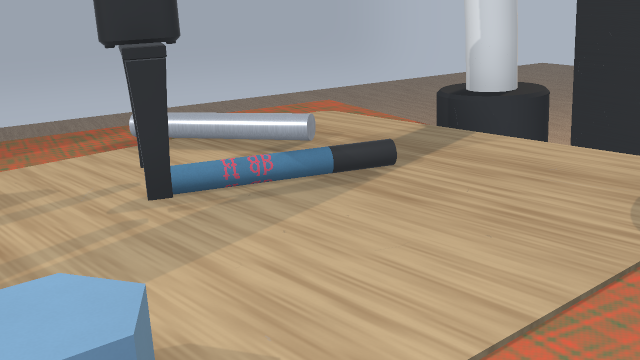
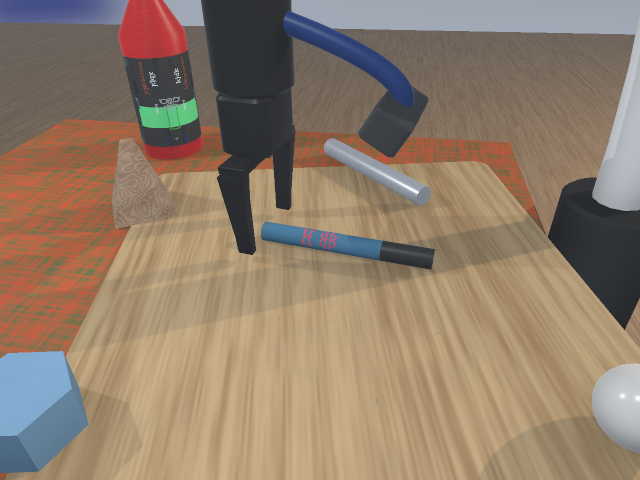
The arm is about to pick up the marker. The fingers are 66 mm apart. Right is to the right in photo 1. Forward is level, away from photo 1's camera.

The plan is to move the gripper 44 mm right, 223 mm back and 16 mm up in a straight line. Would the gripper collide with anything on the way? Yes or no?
Yes
